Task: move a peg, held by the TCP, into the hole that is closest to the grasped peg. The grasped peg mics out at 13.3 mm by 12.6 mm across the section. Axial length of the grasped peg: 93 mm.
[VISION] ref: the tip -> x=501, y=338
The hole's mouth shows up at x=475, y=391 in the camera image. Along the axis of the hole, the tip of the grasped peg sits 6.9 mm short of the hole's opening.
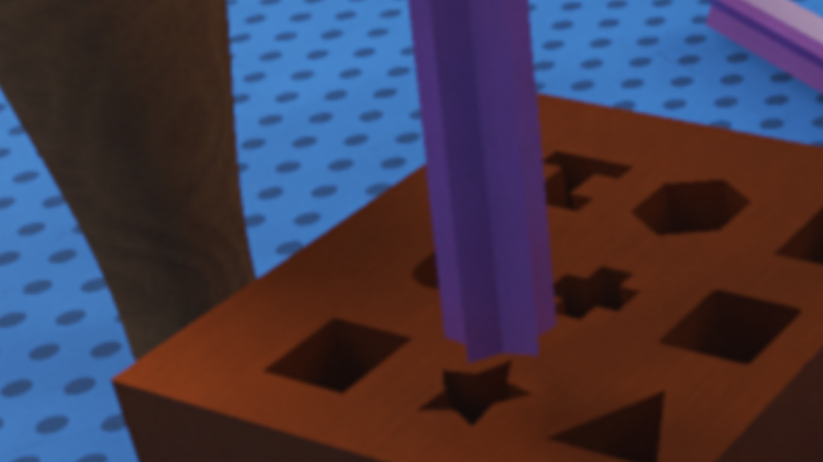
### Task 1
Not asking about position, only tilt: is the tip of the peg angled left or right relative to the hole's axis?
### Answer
left
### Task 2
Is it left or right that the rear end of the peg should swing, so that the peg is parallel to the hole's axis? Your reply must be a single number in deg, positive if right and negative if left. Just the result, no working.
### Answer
-5
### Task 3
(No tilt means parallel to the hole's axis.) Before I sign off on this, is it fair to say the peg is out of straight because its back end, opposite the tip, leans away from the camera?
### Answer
Yes
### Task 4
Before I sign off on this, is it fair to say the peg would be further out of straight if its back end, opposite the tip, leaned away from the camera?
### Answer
Yes
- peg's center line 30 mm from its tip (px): x=478, y=105
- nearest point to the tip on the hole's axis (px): x=464, y=345
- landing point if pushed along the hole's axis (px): x=511, y=385
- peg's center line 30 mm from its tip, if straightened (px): x=456, y=119
